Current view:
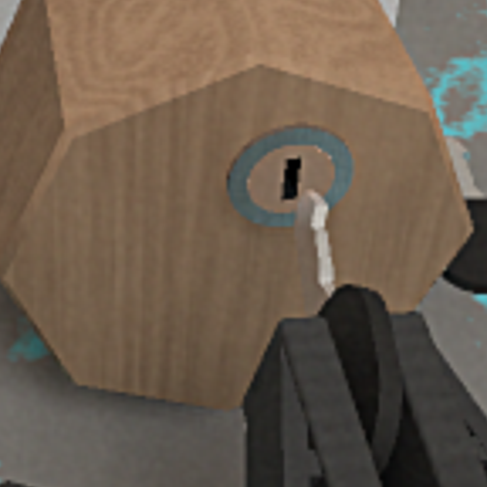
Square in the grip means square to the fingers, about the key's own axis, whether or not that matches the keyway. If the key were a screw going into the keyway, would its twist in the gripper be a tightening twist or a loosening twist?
It would be a tightening twist of 9 degrees.
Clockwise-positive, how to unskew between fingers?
-9°
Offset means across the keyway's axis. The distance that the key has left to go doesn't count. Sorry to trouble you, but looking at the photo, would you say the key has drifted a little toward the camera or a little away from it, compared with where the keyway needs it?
toward
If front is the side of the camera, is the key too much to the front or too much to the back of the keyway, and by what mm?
Too much to the front, 4.0 mm.
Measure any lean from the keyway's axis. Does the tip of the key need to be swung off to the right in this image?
No.
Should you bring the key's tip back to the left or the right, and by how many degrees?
The left, 9°
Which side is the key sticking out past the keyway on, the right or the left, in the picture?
right
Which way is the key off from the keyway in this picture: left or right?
right
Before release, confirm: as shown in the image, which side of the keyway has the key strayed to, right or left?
Right
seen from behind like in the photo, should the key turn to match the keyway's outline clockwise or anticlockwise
anticlockwise
